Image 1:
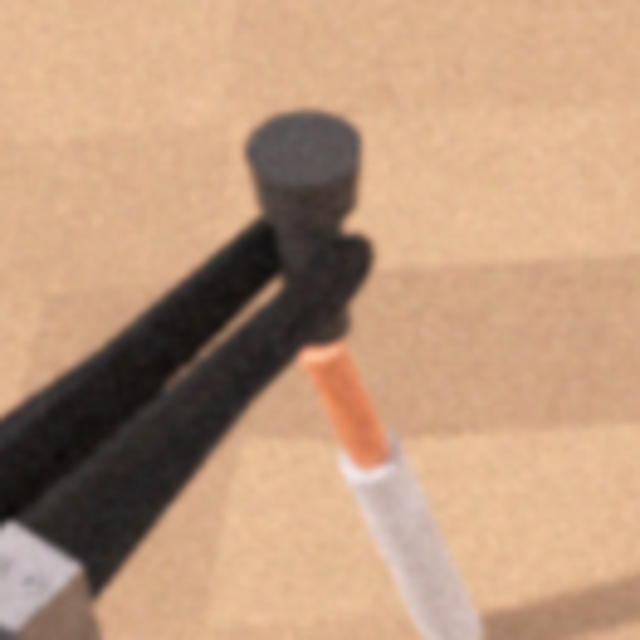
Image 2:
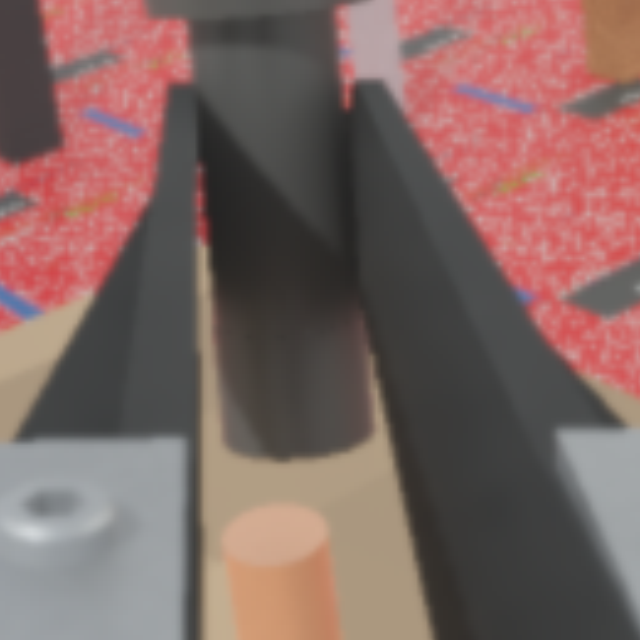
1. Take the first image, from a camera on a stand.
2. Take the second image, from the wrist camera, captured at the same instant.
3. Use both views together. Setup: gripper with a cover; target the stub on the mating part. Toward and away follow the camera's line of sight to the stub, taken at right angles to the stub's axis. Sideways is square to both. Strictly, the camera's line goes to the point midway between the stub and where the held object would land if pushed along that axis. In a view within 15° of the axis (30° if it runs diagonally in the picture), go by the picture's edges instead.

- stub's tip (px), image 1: (319, 344)
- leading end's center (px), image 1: (318, 327)
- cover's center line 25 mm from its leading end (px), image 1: (311, 243)
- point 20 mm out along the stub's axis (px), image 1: (294, 291)
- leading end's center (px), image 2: (299, 437)
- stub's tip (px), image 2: (274, 534)
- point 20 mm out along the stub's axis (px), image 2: (245, 332)
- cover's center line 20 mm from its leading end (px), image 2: (278, 210)
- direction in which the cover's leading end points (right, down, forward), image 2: [0.09, 1.00, 0.04]
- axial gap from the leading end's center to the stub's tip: 10 mm
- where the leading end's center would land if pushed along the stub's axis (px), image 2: (312, 532)
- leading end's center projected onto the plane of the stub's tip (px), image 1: (329, 352)
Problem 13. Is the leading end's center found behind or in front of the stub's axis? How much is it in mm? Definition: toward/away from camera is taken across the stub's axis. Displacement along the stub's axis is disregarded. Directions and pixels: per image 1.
3 mm in front
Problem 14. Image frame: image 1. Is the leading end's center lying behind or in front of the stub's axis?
in front
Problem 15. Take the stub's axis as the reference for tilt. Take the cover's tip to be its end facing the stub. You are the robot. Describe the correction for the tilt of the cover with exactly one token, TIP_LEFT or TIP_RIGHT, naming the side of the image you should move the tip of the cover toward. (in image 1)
TIP_RIGHT
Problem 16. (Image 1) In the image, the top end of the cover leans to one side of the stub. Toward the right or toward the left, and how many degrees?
Toward the right, 13.2°
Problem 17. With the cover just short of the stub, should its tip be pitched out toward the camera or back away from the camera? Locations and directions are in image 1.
Back away from the camera
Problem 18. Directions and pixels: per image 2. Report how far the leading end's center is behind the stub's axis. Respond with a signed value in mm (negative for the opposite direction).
-1
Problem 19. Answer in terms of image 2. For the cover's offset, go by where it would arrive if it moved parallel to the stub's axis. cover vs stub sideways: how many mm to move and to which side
3 mm, left
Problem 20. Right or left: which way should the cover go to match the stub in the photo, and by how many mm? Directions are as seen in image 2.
Left, 3 mm
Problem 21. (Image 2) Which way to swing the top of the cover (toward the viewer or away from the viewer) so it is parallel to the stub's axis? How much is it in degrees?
13.8 degrees toward
